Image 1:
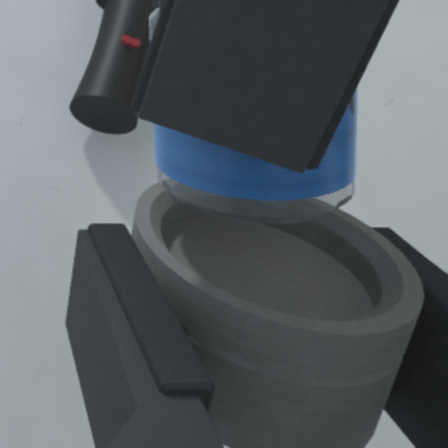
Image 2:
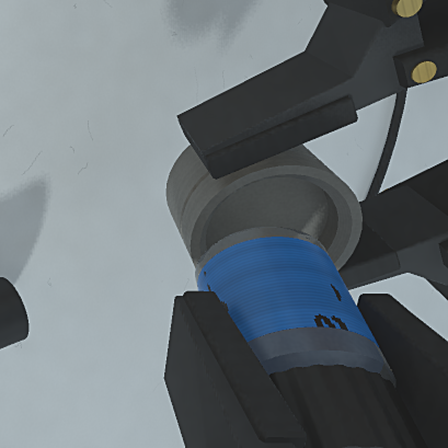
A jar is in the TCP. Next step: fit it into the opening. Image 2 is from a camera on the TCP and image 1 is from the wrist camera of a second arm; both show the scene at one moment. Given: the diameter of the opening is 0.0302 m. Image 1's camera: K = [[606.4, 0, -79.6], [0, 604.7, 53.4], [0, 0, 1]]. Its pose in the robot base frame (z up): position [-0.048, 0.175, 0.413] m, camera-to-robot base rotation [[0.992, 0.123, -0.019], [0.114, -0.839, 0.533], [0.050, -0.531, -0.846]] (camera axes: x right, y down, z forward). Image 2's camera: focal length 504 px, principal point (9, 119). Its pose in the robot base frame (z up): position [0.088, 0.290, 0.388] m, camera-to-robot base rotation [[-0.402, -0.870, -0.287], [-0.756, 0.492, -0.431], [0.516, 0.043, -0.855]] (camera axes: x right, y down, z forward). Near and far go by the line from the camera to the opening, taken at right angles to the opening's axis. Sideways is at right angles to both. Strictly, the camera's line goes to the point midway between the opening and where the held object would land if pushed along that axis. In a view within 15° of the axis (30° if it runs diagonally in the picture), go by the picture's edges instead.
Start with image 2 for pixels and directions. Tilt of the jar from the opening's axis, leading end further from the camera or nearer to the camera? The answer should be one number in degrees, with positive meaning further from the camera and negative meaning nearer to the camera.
-7
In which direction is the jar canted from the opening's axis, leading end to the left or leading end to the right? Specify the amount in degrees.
9 degrees right
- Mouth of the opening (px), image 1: (266, 238)
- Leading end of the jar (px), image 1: (249, 188)
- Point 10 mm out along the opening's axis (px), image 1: (280, 182)
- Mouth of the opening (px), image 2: (274, 237)
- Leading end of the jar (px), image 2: (257, 263)
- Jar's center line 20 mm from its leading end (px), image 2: (289, 346)
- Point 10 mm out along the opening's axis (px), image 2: (295, 266)
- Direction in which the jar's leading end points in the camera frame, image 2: [0.08, -0.58, 0.81]
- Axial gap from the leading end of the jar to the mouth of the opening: 5.0 mm
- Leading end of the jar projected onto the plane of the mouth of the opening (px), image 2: (248, 248)
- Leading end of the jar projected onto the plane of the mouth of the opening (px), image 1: (242, 214)
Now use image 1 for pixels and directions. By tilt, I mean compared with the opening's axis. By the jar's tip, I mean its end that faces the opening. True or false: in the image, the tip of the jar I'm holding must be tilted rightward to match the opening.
False
